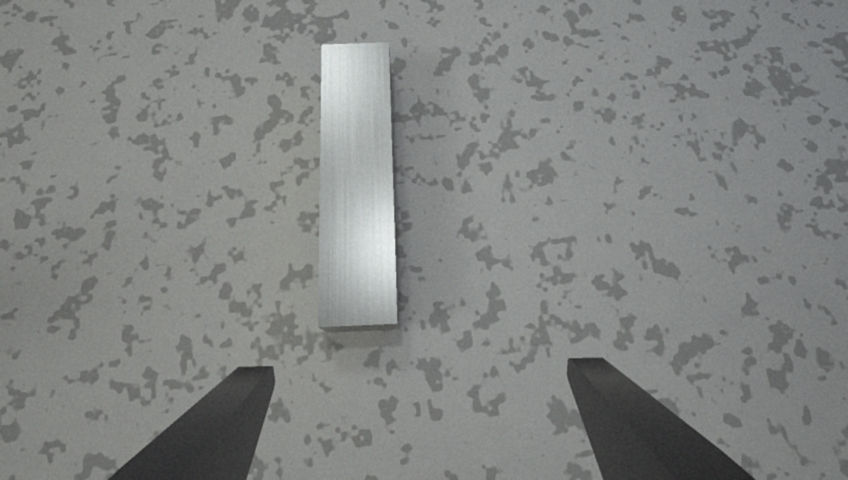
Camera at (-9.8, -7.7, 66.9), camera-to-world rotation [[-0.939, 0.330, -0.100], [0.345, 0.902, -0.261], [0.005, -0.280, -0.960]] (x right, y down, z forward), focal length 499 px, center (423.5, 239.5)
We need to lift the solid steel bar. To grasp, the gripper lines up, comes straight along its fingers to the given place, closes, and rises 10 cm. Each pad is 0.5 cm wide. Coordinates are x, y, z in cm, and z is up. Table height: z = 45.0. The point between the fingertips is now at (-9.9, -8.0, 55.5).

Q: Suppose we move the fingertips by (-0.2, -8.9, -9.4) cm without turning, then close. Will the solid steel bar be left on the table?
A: No
